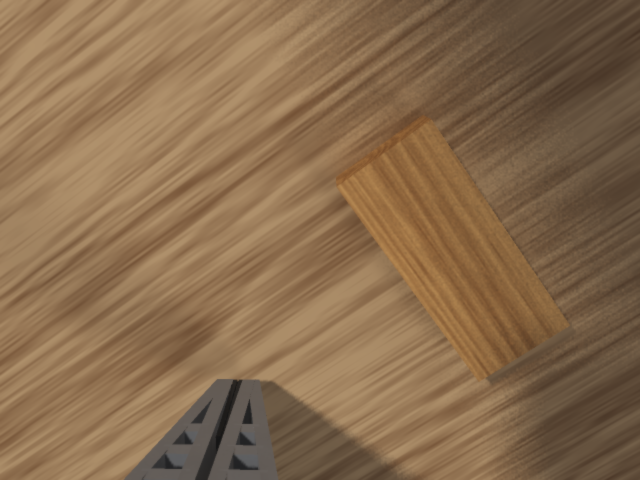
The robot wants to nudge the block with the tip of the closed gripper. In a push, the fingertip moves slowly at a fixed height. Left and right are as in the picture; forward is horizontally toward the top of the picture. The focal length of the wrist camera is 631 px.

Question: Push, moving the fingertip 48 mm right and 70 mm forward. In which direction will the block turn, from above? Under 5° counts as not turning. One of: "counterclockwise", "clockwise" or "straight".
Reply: clockwise

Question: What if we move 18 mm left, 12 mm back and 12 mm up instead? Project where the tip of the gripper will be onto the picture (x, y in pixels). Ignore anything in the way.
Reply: [160, 456]
